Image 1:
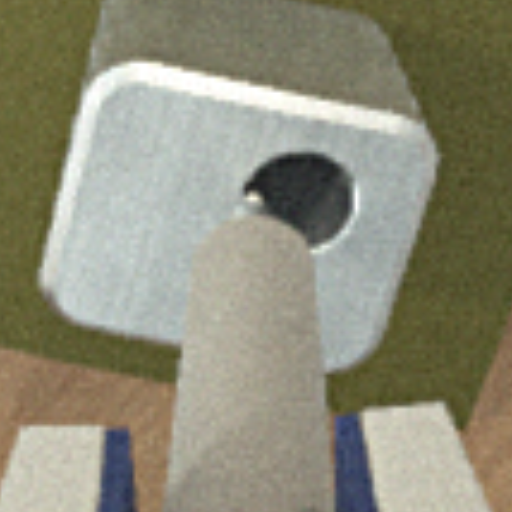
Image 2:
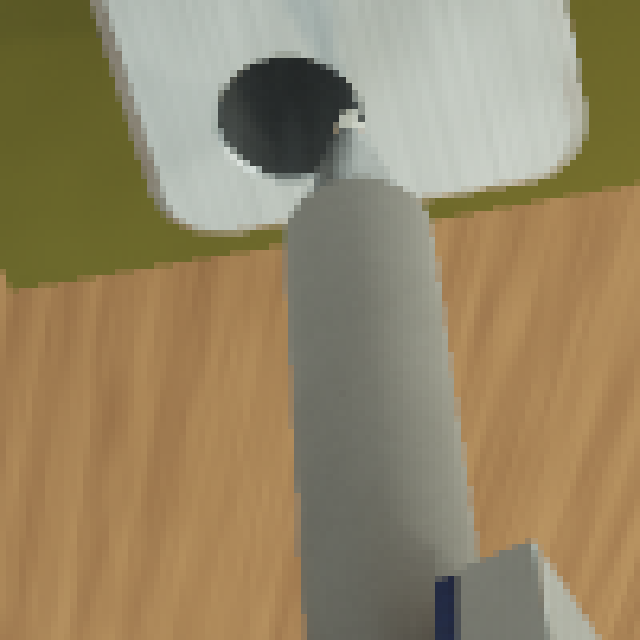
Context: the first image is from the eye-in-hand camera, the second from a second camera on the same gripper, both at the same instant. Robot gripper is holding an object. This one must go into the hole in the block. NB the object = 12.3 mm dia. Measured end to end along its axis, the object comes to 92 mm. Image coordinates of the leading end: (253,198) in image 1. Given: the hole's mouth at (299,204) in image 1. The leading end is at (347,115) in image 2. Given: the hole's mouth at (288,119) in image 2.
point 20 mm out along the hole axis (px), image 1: (314,285)
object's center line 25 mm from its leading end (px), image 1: (252,297)
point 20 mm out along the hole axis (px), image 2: (281,249)
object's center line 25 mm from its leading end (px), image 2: (362,283)
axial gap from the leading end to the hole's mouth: 1 mm
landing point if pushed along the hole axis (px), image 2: (347,109)
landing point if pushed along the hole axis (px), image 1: (252,194)
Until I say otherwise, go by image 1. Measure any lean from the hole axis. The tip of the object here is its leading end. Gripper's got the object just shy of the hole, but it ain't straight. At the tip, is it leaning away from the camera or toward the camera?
Away
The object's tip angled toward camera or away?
away
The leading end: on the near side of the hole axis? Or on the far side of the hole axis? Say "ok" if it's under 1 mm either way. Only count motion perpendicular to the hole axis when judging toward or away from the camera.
near side
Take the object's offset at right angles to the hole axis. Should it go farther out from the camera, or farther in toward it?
Farther out from the camera, 2 mm.
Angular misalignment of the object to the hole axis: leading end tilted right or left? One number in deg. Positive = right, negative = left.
2.4
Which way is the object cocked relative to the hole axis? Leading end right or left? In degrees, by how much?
2.4° right
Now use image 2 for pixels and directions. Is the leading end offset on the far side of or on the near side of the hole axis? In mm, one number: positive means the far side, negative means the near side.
-1
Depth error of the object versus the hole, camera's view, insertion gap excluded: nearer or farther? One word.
nearer
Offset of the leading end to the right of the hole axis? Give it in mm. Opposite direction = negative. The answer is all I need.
5
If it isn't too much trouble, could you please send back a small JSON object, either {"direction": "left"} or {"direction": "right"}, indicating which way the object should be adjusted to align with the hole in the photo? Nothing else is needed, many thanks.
{"direction": "left"}
